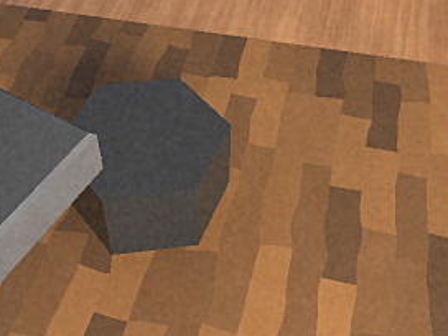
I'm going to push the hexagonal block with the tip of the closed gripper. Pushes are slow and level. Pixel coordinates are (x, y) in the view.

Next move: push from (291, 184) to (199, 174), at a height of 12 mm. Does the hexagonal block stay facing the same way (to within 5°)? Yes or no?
Yes
